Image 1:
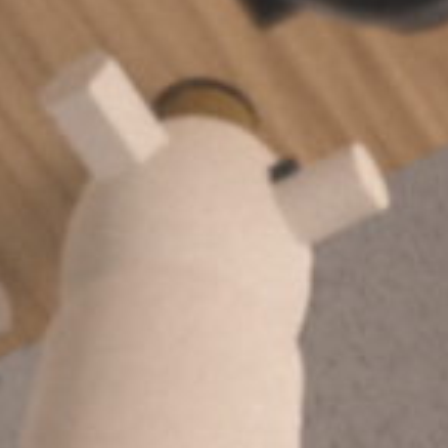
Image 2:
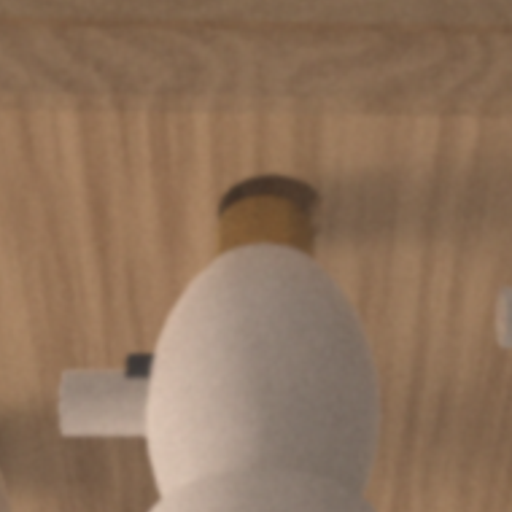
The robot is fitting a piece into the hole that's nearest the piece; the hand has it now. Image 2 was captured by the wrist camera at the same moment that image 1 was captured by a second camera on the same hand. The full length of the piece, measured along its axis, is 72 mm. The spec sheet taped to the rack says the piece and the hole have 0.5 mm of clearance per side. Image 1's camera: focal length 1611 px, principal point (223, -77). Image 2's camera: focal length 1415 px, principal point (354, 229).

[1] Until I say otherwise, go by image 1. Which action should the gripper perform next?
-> Shift the piece 0.5 mm farther from the camera. Then push it straight in.
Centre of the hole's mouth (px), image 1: (202, 126)
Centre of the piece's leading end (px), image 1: (205, 130)
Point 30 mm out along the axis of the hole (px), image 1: (172, 359)
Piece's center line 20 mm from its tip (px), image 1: (185, 274)
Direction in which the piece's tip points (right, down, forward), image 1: [0.06, -0.39, 0.92]
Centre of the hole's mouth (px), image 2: (272, 214)
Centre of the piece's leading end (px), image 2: (265, 228)
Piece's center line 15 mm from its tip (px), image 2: (264, 365)
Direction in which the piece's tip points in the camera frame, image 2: [-0.04, -0.71, 0.70]
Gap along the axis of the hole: 1.5 mm
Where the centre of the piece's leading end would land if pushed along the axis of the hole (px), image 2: (265, 216)
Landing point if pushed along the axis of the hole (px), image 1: (206, 121)
